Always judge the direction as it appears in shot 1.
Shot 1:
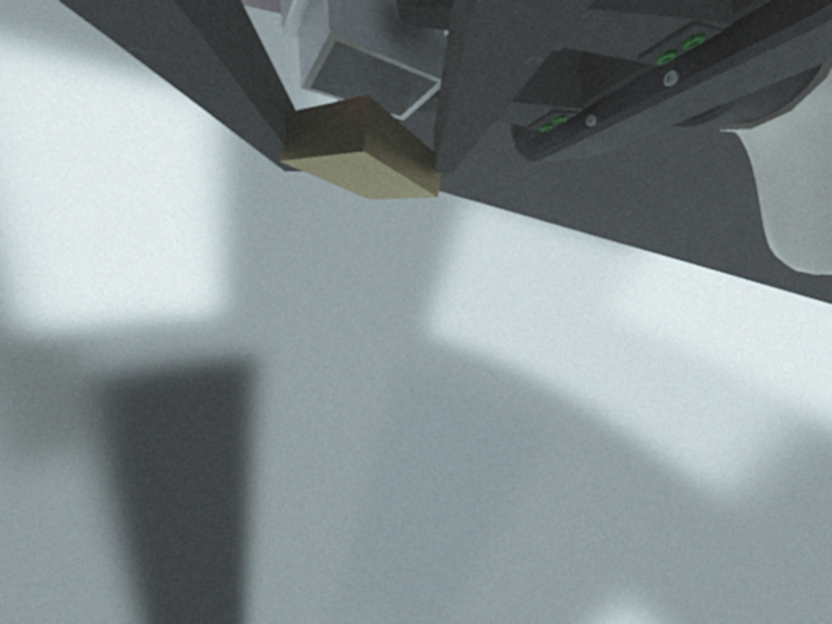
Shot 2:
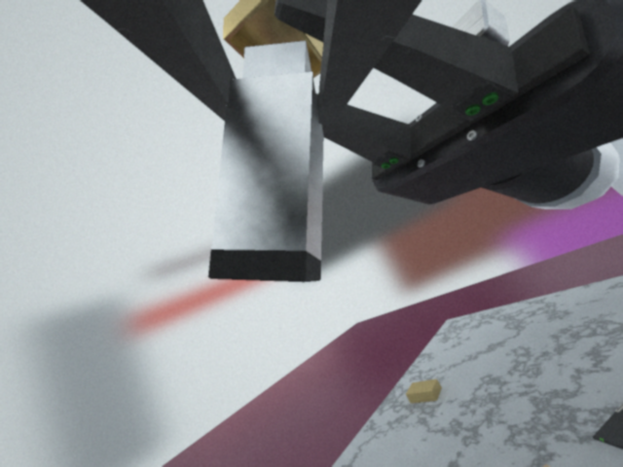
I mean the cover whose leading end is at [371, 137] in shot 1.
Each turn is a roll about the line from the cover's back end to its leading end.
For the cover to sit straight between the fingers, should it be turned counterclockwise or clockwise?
Clockwise
